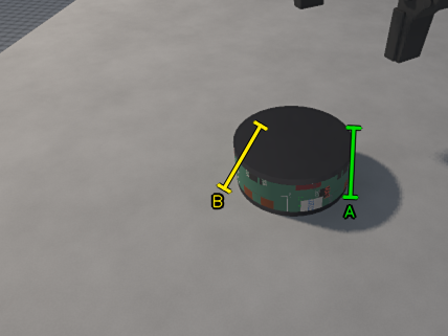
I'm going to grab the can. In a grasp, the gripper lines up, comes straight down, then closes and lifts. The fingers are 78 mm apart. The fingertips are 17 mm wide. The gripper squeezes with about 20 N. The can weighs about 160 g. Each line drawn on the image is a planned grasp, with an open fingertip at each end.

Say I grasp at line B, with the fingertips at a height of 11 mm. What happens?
It slips out as the fingers close.
